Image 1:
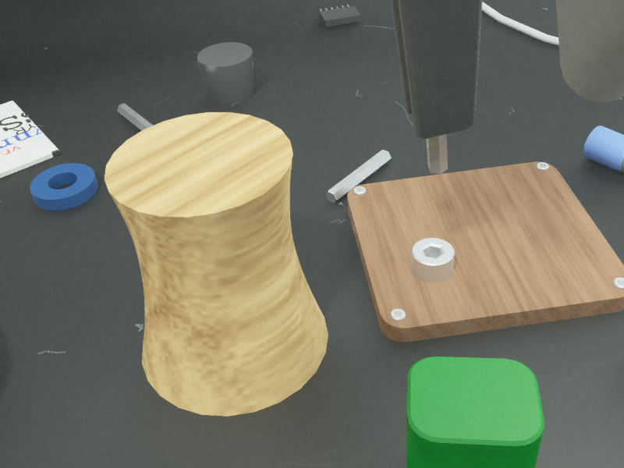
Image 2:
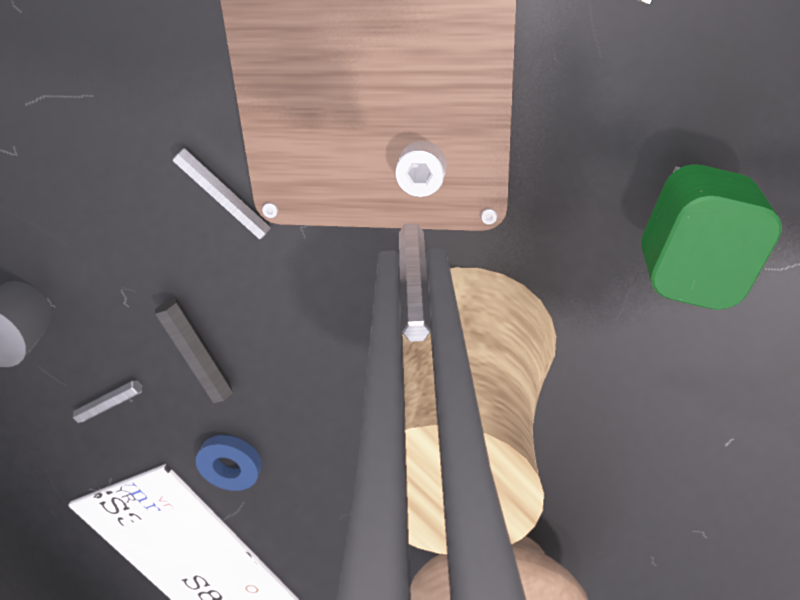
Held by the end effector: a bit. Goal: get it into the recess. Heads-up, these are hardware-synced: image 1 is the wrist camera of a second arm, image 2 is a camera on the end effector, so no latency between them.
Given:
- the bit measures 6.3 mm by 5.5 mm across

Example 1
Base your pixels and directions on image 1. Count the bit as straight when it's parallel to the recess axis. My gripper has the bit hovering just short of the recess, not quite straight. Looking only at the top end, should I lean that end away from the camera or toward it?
Away from the camera.

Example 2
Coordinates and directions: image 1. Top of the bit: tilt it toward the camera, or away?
Away

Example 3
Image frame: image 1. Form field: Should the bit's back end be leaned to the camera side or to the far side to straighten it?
The back end should be leaned 11° to the far side.

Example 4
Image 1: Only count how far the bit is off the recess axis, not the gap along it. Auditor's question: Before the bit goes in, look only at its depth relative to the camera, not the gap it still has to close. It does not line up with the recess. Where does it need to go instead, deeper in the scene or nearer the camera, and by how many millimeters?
Deeper in the scene, 3 mm

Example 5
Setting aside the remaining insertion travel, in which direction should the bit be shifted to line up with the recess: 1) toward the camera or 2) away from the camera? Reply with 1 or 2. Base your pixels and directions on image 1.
2

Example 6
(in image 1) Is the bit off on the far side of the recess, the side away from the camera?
No

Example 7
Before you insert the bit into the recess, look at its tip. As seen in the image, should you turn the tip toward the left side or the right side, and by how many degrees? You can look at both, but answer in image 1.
The left side, 4 degrees
